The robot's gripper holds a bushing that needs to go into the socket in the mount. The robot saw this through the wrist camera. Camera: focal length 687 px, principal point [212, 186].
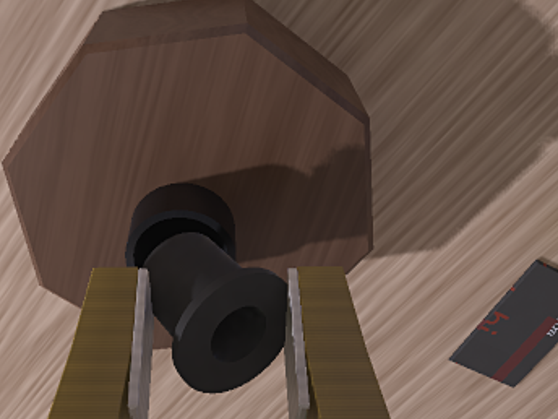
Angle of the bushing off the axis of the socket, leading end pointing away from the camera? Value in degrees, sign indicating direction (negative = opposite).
4
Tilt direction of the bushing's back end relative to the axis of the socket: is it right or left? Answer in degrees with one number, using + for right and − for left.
31
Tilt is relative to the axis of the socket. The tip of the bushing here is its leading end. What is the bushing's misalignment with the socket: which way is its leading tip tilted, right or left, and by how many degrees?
Left, 31 degrees
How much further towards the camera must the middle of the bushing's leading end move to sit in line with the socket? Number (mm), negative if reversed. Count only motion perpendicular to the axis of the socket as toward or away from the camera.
0
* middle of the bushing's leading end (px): [179, 273]
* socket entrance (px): [180, 258]
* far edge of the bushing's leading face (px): [178, 311]
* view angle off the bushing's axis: 43°
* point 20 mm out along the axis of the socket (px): [175, 320]
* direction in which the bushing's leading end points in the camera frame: [-0.51, -0.40, 0.76]
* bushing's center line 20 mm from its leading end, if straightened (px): [174, 340]
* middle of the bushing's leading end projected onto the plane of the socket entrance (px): [180, 259]
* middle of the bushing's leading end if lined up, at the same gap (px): [179, 271]
